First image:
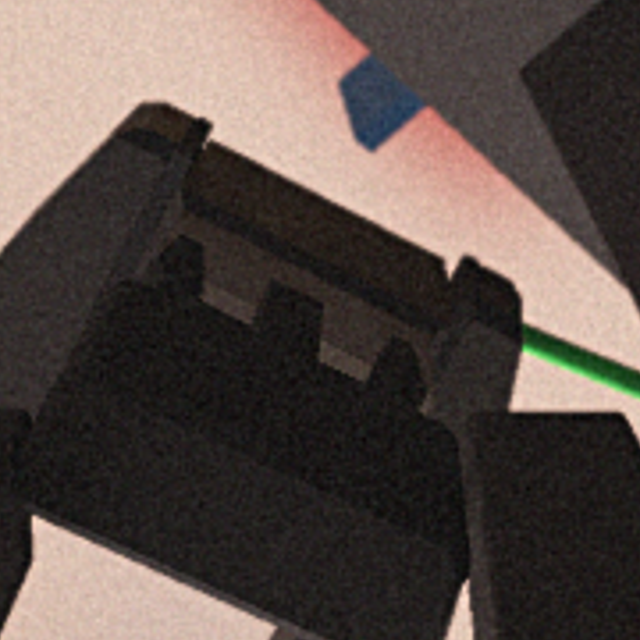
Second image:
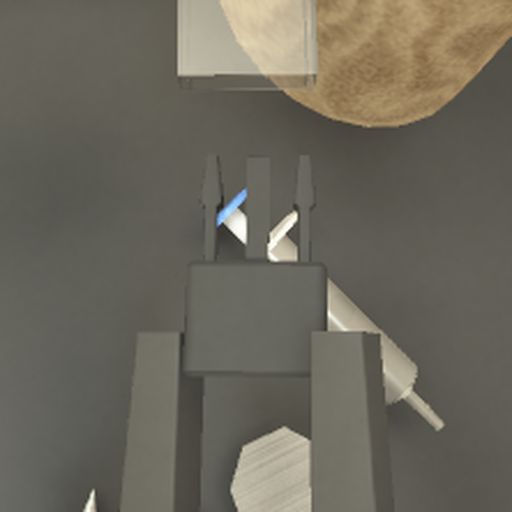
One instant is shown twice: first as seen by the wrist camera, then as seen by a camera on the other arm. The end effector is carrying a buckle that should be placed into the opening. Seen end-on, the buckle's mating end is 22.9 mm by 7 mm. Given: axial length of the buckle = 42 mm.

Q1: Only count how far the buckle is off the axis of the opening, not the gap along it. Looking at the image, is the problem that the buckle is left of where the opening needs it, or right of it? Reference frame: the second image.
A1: It's right of it.
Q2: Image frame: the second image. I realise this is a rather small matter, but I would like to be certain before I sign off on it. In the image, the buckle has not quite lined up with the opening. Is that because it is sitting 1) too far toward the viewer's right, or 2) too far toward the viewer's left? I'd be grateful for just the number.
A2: 1
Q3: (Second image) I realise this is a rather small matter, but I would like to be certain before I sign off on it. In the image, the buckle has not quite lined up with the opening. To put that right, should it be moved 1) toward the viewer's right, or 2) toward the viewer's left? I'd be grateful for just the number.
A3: 2
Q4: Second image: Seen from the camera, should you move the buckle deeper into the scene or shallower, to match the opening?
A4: Shallower
